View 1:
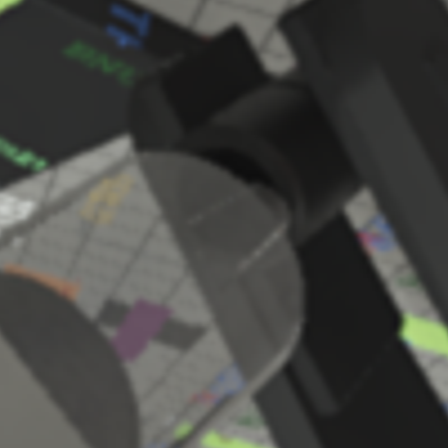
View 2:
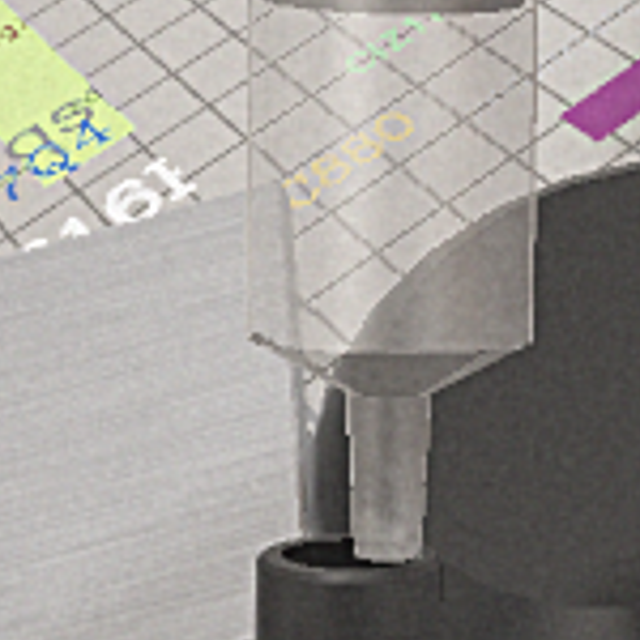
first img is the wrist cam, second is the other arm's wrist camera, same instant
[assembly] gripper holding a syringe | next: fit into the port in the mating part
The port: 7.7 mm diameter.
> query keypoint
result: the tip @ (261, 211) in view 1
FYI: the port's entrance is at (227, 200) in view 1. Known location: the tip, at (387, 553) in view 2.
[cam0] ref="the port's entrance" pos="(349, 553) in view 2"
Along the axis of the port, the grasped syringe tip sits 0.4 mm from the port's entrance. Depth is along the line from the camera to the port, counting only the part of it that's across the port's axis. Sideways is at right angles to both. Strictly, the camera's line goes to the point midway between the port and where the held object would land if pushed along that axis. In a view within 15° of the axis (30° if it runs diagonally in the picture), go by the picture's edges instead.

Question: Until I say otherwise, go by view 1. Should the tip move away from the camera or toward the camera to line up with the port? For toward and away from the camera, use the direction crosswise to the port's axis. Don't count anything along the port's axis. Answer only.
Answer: Away

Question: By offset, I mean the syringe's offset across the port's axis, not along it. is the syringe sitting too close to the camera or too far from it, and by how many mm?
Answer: too close to the camera, 1.8 mm

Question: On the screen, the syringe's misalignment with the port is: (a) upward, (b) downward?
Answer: (b) downward

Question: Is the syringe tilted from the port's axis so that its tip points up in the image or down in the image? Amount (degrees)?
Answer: 0 deg

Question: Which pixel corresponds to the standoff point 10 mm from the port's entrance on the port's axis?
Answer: (159, 250)

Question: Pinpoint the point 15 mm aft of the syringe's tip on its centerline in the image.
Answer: (156, 292)

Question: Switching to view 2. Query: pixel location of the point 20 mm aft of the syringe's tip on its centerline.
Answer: (391, 193)

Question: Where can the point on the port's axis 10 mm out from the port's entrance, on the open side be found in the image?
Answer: (352, 377)

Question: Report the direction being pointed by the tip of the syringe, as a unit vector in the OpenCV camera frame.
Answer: [-0.02, 1.00, 0.07]

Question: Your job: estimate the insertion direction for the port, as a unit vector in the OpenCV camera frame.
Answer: [-0.02, 1.00, 0.07]

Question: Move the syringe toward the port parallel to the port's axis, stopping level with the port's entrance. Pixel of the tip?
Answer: (387, 560)

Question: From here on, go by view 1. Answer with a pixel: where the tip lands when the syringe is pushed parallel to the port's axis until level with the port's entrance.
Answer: (264, 210)

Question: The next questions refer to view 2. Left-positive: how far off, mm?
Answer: -2.1 mm
